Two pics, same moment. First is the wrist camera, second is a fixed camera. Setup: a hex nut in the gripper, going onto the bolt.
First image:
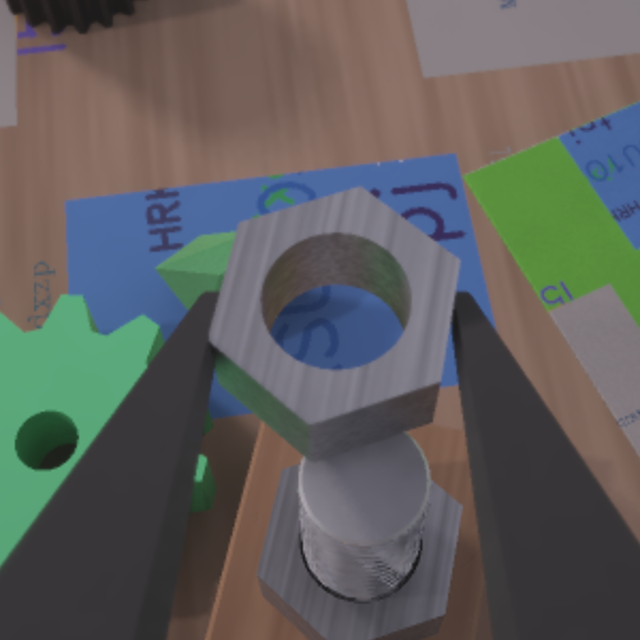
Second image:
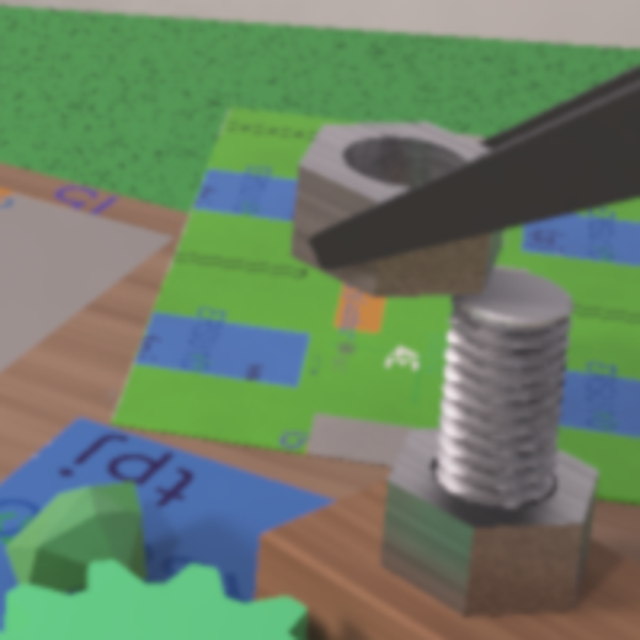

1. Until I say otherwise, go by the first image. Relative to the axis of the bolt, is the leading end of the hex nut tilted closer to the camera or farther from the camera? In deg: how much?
farther, 1°
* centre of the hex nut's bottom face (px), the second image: x=396, y=253
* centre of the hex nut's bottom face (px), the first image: x=336, y=347
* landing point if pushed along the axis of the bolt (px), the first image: x=336, y=352
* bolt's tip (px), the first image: x=364, y=478
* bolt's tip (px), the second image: x=513, y=293
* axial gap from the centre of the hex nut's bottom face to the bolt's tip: 1.7 mm
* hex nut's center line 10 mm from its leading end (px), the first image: x=336, y=312

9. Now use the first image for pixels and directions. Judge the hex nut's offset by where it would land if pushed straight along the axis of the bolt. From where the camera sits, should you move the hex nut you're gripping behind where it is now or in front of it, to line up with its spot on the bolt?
In front

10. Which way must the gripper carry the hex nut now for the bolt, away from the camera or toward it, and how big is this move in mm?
Toward the camera, 15.7 mm.
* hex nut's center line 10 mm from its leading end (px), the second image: x=403, y=186

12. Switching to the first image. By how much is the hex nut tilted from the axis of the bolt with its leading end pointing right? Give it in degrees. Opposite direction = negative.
0
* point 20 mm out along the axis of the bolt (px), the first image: x=368, y=417
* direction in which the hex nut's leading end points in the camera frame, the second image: [-0.03, 0.95, 0.32]
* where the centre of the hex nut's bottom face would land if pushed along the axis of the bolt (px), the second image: x=395, y=264
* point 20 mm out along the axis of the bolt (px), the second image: x=528, y=154

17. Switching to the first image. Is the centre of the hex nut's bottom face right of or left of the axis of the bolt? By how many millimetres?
left, 3.6 mm

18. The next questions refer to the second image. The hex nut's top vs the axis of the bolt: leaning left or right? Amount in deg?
right, 1°
